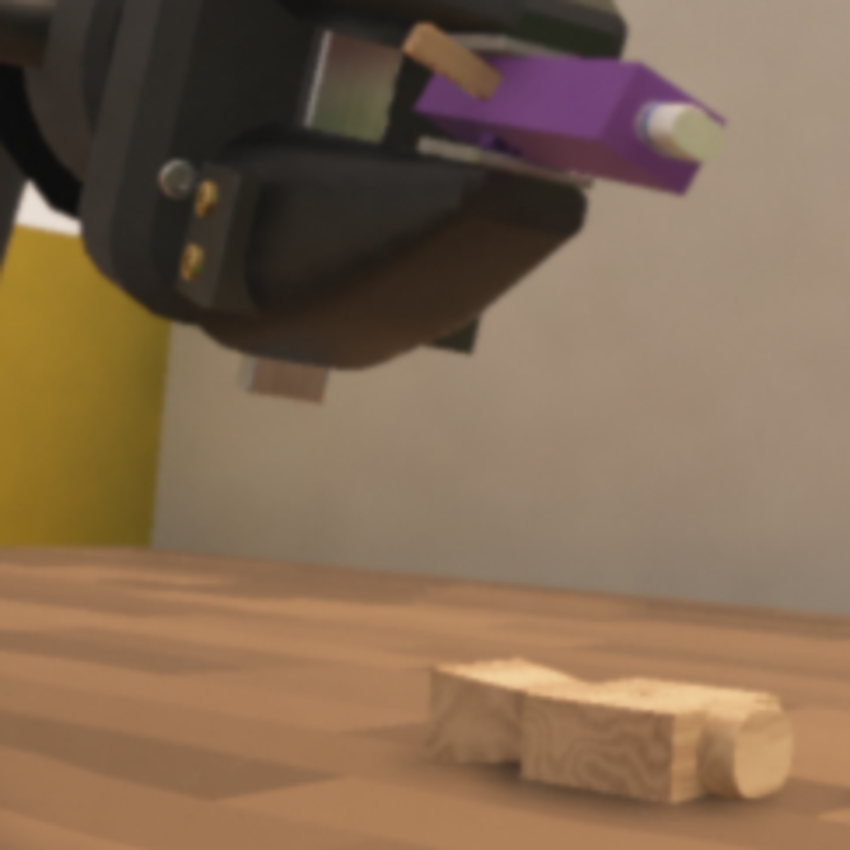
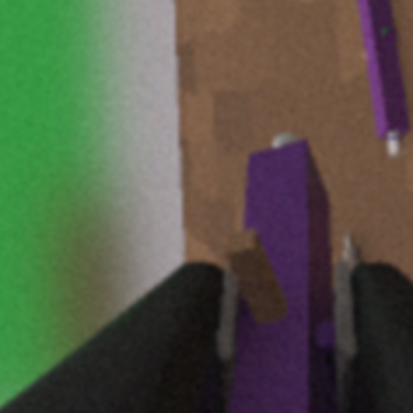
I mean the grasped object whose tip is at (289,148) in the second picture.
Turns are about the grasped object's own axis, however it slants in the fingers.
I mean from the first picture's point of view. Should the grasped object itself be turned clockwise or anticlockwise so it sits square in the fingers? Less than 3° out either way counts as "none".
anticlockwise
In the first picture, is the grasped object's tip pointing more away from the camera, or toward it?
toward
